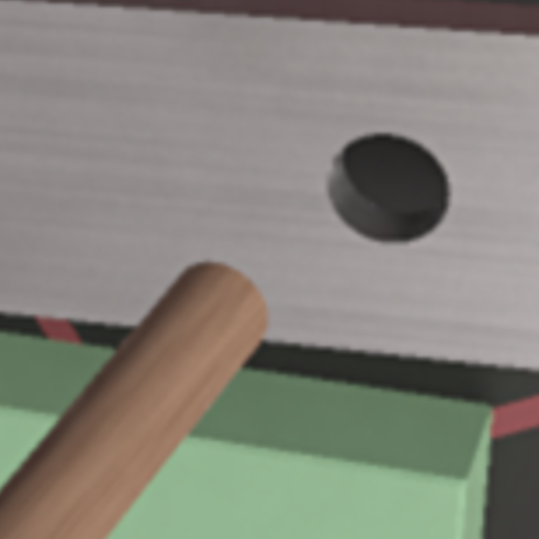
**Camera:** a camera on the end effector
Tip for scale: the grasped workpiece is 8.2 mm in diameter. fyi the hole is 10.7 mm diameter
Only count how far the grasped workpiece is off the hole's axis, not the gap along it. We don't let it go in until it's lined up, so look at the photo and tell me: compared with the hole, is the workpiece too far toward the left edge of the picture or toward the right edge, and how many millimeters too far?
Toward the left edge, 8.4 mm
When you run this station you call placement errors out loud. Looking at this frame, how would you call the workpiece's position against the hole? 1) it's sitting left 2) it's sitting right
1
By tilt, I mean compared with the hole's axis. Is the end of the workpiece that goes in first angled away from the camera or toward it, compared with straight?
toward
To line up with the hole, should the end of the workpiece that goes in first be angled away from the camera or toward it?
away
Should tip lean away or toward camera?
away
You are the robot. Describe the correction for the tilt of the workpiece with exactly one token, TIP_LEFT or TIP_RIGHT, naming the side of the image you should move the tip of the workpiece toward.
TIP_LEFT
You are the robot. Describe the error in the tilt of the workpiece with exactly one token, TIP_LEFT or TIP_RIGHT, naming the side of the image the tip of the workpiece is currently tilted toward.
TIP_RIGHT
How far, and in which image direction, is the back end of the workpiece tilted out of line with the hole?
9° to the left
